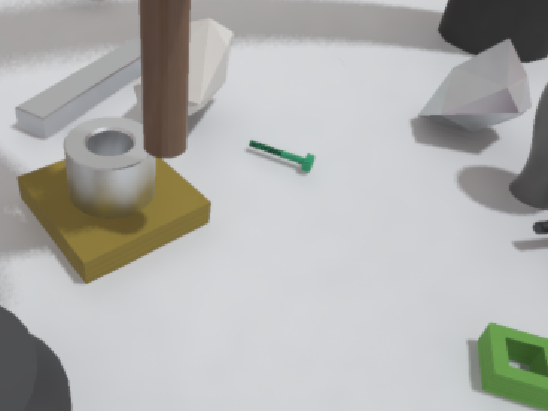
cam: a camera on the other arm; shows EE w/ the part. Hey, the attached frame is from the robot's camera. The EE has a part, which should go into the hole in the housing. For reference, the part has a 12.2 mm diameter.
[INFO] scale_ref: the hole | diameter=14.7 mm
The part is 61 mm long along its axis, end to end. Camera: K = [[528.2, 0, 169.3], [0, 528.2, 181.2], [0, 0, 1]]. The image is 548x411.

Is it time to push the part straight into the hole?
No. Swing the part's upper end 4.8° to the near side, pivoting on its lower end. Move the part 17 mm left and 18 mm to the far side. Then slide it straight in.
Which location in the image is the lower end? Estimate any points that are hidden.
(165, 148)
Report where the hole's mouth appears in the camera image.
(109, 141)
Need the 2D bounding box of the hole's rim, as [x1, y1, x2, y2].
[86, 128, 132, 154]
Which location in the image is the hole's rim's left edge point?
(86, 141)
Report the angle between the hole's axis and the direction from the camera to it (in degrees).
54.9°
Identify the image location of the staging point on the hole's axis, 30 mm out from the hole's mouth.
(105, 54)
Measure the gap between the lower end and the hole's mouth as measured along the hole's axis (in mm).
10 mm
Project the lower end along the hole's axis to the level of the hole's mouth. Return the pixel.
(164, 176)
